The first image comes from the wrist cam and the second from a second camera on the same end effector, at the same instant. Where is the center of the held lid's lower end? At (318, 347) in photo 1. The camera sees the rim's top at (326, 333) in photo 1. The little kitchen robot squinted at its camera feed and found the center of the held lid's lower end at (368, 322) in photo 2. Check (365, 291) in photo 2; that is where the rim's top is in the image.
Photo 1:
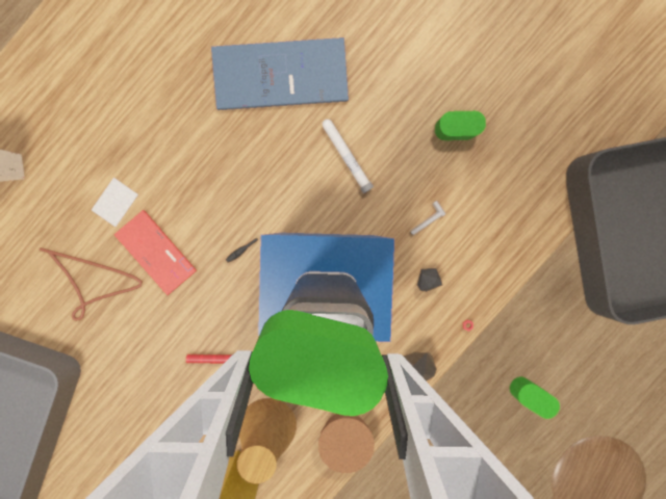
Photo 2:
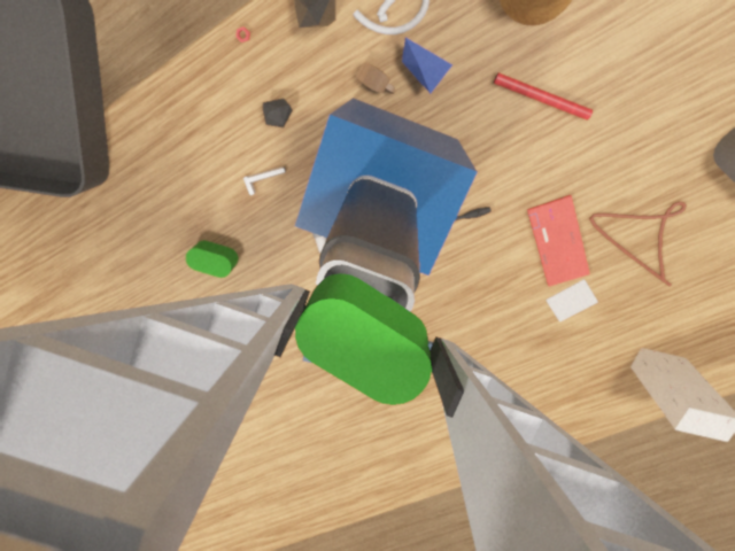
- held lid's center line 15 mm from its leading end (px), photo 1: (319, 364)
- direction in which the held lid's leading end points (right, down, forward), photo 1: [-0.03, -0.13, 0.99]
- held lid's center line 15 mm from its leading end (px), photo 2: (365, 343)
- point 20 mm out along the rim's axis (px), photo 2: (360, 318)
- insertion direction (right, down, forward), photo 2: [0.08, -0.42, 0.91]
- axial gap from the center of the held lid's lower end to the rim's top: 0.021 m
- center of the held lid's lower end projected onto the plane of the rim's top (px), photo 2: (372, 294)
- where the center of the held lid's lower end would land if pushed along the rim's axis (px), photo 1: (319, 333)

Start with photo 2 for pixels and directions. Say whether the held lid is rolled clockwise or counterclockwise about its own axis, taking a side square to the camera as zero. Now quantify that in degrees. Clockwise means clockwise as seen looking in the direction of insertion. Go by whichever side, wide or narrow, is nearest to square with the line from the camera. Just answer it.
25.3° clockwise

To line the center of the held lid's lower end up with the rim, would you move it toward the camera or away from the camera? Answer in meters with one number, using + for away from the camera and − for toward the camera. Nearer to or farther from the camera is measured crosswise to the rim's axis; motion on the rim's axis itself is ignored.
0.000

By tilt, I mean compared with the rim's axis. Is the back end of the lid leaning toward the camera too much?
Yes

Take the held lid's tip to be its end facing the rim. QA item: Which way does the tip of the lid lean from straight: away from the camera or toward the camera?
The tip leans 4.7° away from the camera.

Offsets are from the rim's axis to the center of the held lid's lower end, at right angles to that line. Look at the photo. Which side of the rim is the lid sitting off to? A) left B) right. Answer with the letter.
B

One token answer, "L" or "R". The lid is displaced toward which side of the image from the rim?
R

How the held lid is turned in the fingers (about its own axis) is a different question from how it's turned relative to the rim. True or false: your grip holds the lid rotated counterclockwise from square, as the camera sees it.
False

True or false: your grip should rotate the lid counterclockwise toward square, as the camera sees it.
True

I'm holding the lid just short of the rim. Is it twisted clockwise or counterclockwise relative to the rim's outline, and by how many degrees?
Clockwise, 13.0 degrees.

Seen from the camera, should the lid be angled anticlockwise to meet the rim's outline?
Yes
